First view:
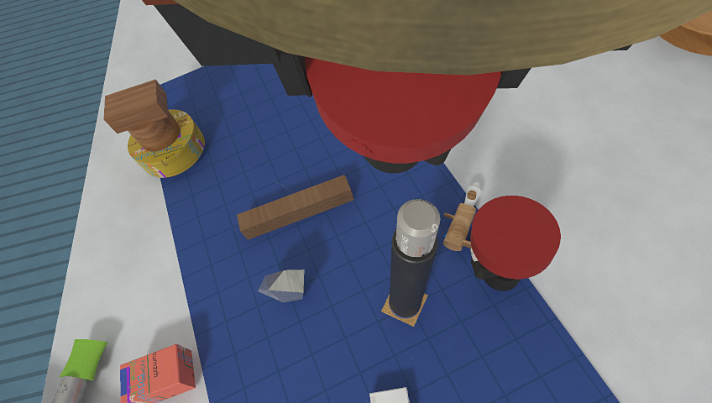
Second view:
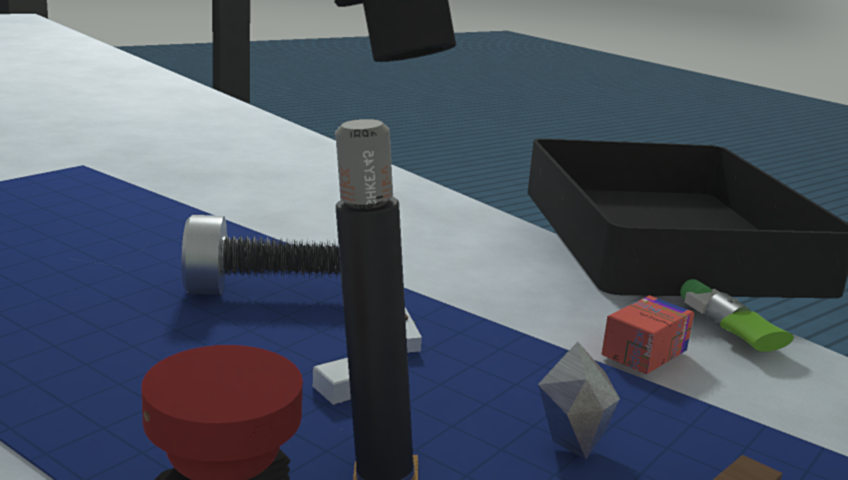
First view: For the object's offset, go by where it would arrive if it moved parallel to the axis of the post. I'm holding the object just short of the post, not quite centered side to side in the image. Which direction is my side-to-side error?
Leftward.
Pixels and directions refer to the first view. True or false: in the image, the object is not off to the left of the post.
False
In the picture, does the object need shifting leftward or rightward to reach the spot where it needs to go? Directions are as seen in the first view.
It needs shifting rightward.
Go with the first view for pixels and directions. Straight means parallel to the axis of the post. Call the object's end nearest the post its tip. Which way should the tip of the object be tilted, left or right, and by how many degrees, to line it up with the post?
Right, 2.5 degrees
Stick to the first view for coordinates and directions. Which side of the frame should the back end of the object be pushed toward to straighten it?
Left
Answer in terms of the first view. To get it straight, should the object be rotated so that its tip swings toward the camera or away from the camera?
Toward the camera
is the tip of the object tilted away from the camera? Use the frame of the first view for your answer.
yes
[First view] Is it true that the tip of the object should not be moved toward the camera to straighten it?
No
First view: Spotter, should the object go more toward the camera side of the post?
Yes
